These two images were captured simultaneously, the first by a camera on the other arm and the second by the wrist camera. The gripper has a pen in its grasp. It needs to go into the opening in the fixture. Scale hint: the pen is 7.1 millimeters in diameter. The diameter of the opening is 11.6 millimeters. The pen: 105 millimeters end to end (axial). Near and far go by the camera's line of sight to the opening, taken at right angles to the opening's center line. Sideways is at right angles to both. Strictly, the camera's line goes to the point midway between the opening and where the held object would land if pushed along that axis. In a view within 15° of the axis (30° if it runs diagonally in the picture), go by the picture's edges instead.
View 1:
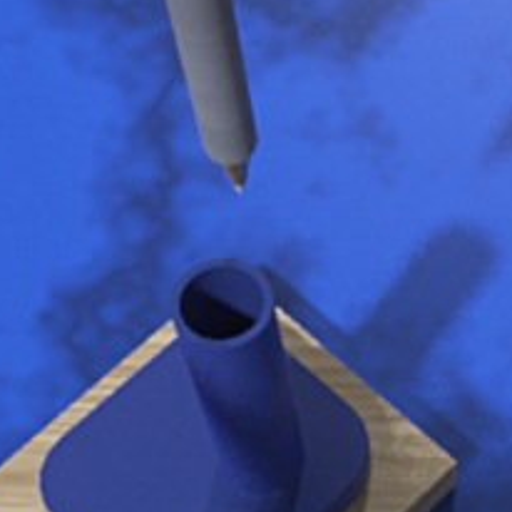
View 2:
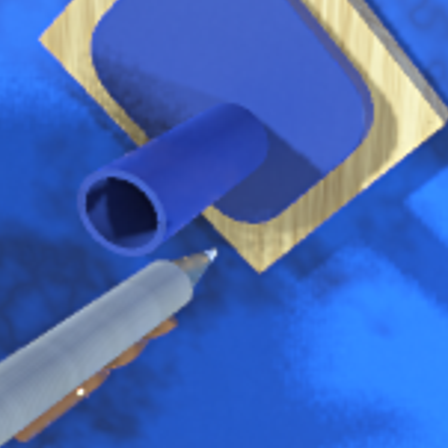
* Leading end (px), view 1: (241, 191)
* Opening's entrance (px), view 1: (221, 302)
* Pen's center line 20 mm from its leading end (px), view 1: (223, 108)
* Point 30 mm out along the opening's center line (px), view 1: (183, 162)
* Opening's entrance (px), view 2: (121, 213)
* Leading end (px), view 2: (214, 251)
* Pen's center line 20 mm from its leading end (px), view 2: (141, 303)
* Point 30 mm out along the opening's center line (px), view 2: (9, 288)
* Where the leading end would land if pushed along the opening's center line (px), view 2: (221, 245)
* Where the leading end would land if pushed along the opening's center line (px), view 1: (244, 203)

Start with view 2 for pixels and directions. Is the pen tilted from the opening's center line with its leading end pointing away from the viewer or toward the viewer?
Toward

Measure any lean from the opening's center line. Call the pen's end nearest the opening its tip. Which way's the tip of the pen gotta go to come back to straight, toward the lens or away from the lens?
Away

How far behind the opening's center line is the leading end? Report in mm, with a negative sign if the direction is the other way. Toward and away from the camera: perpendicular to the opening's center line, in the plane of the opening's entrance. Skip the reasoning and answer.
-10.0

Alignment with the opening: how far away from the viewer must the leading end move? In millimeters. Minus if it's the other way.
10.0

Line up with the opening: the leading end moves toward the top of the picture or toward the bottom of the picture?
Up
